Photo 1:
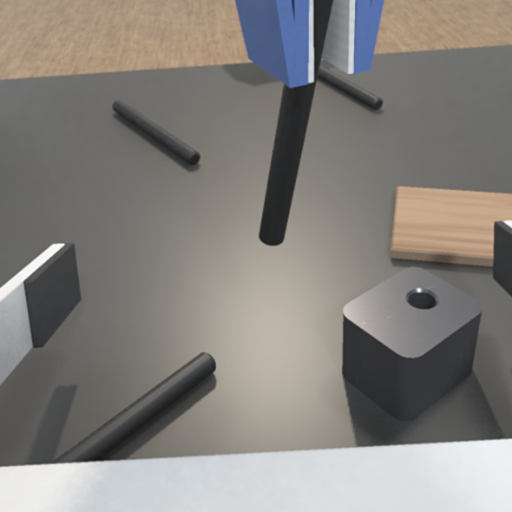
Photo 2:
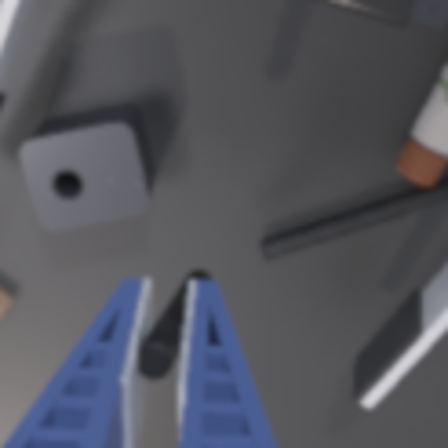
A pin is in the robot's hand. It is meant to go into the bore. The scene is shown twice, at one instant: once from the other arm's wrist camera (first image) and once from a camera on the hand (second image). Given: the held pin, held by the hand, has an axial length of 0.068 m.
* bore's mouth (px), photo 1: (422, 298)
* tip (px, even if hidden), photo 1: (271, 239)
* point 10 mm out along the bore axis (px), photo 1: (425, 263)
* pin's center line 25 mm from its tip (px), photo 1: (287, 148)
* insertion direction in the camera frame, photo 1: [0.03, 0.85, 0.53]
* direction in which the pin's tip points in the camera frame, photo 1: [-0.15, 0.72, 0.68]
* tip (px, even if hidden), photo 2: (199, 281)
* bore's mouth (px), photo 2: (67, 184)
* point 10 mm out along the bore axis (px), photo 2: (59, 199)
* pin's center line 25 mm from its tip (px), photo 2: (186, 303)
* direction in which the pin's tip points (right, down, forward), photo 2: [0.08, -0.09, 0.99]
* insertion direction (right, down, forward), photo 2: [0.02, -0.35, 0.94]
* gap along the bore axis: 18.4 mm
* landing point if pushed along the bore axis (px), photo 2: (202, 248)
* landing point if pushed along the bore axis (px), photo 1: (274, 305)
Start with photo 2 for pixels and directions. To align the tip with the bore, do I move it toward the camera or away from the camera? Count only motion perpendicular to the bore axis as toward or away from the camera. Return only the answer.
toward
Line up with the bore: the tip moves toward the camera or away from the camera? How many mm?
5.7 mm toward
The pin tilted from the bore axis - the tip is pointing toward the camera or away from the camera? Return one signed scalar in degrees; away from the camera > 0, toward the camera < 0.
13
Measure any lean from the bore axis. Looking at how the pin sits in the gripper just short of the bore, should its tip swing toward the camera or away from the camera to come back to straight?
Its tip should swing 13° toward the camera.
